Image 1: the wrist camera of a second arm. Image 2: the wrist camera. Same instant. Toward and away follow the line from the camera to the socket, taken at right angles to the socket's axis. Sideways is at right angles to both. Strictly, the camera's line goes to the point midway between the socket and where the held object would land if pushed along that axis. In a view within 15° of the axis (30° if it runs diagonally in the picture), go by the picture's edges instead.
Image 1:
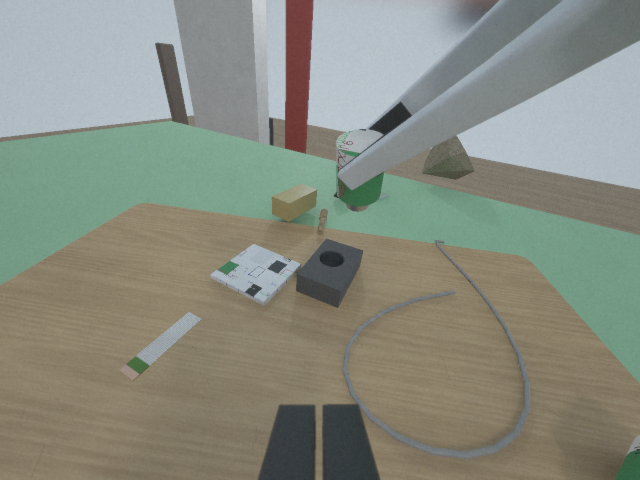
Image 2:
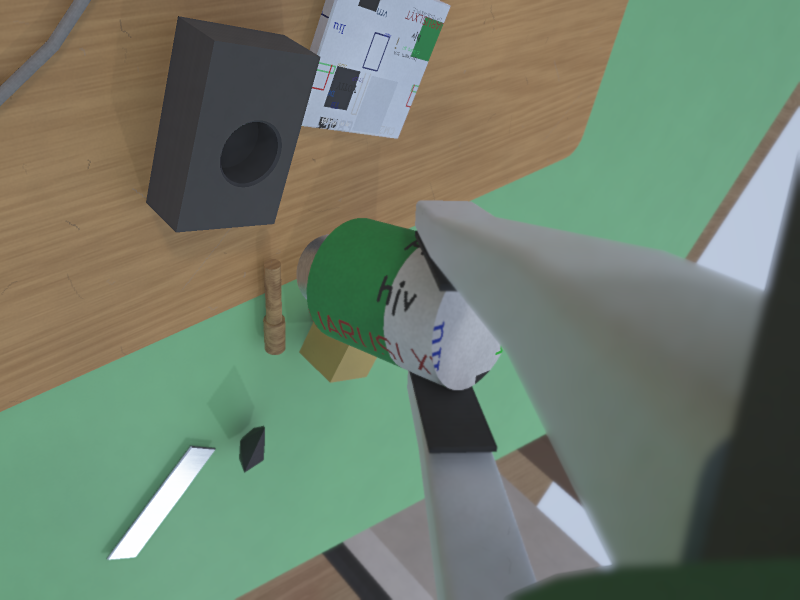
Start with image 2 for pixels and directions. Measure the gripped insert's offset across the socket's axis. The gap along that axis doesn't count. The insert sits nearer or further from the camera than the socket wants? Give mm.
Nearer, 6.3 mm.
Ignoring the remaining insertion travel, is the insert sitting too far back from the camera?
No.
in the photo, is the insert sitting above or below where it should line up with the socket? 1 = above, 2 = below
2
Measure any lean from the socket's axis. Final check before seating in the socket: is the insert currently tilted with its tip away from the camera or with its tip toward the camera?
It is tilted with its tip 10° away from the camera.
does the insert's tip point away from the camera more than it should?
yes
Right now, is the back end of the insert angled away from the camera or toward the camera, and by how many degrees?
Toward the camera, 10 degrees
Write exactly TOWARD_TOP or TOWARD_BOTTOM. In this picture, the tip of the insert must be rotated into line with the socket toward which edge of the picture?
TOWARD_TOP
